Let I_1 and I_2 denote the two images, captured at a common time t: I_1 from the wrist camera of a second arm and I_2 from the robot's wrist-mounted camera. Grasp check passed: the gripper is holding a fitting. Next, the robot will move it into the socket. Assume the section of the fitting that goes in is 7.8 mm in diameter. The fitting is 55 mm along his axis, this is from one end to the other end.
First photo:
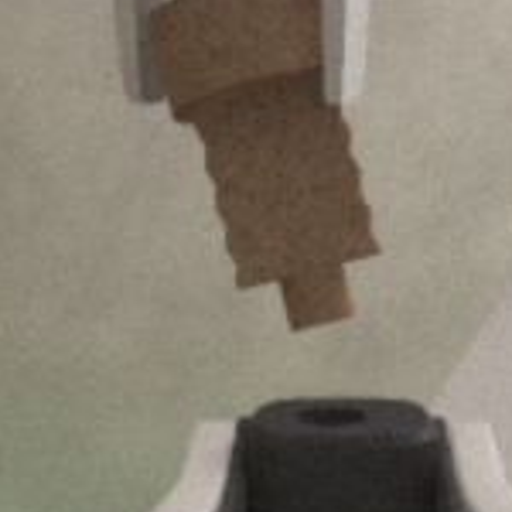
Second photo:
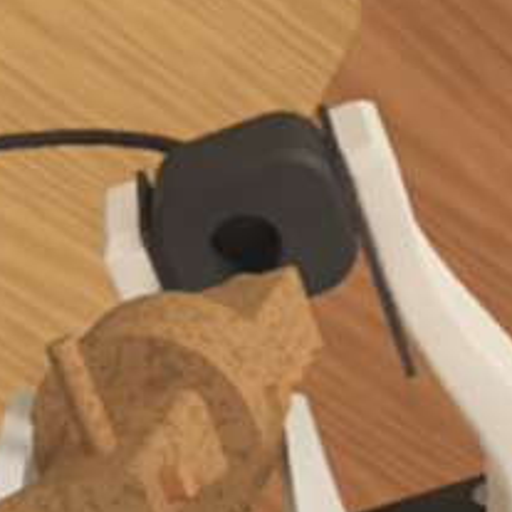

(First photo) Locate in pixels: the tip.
(323, 324)
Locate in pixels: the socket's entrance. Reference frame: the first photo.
(329, 416)
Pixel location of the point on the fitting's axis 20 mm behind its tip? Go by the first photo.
(280, 157)
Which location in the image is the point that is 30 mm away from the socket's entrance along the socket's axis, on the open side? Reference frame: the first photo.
(329, 163)
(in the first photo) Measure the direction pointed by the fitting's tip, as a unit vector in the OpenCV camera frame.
[0.25, 0.97, 0.03]
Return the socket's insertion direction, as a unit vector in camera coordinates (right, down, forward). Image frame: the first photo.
[0.00, 0.98, 0.20]
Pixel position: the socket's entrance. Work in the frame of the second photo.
(245, 249)
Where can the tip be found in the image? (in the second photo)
(250, 306)
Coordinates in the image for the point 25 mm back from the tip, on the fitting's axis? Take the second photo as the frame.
(186, 391)
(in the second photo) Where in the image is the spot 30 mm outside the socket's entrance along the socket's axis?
(259, 363)
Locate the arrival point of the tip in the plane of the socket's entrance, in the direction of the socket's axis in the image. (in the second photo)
(246, 266)
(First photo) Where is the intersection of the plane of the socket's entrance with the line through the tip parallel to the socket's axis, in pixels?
(324, 420)
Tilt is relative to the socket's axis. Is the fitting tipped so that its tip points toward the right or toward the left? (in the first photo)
Its tip points toward the right.
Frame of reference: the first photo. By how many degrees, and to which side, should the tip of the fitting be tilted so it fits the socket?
14° to the left
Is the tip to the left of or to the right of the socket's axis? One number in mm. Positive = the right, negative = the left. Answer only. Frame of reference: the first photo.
-0.7
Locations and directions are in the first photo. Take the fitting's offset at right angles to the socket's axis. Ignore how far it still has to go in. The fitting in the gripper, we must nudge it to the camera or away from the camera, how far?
Away from the camera, 2.0 mm.
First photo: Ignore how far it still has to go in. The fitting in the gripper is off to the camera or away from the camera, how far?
To the camera, 2.0 mm.
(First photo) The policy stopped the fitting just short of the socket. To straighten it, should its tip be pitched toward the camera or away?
Its tip should be pitched away from the camera.
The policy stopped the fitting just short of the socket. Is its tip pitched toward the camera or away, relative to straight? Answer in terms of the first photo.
Its tip is pitched toward the camera.
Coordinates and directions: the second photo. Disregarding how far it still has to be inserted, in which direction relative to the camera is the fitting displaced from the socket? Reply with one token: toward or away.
away
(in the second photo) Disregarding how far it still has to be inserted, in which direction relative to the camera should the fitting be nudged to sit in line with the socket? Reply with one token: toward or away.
toward
